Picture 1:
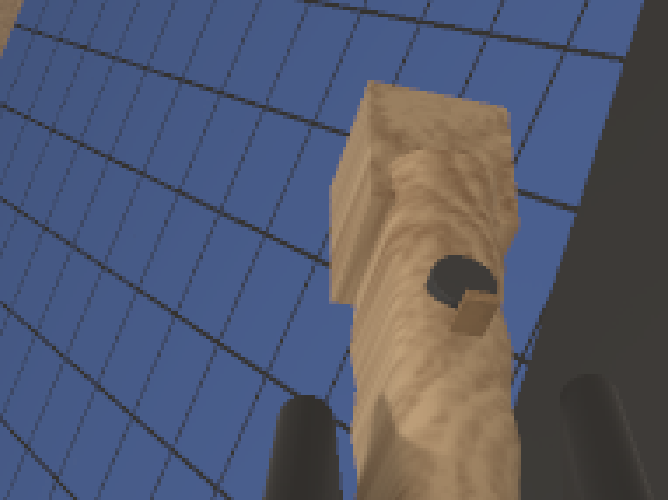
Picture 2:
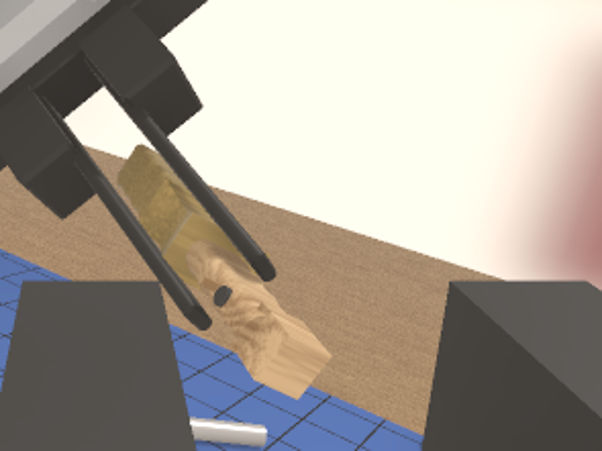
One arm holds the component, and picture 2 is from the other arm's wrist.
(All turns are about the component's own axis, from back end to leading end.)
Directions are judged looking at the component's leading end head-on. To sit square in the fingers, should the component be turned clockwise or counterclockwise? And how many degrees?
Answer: 20 deg clockwise
